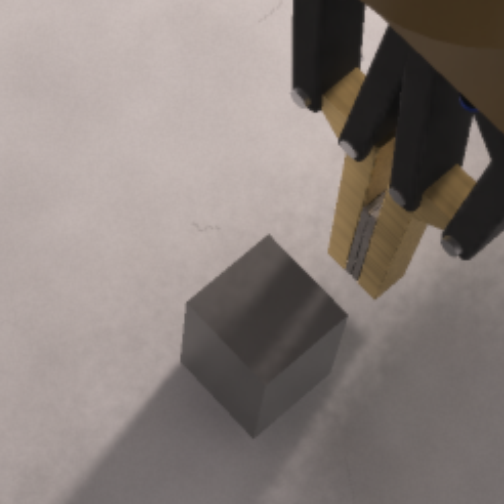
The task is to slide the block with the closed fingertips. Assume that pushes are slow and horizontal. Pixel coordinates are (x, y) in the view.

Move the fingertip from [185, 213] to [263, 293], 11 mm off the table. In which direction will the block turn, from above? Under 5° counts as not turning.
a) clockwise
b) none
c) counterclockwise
a
